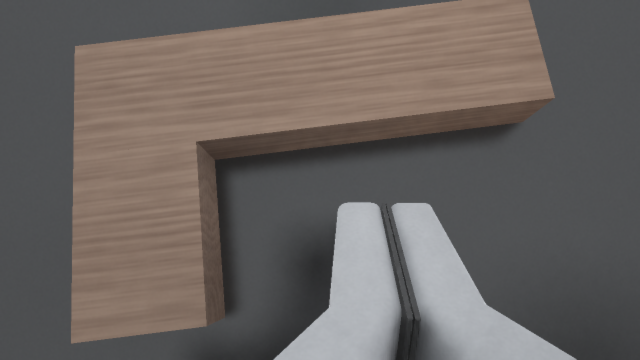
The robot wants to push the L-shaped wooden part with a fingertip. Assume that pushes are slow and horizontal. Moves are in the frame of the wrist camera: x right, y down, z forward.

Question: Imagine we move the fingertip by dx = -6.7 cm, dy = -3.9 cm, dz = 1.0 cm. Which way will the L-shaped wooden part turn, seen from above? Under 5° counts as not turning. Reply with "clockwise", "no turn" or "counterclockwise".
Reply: clockwise

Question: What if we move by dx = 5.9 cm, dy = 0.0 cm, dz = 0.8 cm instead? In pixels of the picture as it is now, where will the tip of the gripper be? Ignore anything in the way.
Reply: (627, 239)

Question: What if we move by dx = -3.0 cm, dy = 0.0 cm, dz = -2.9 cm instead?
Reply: (206, 277)
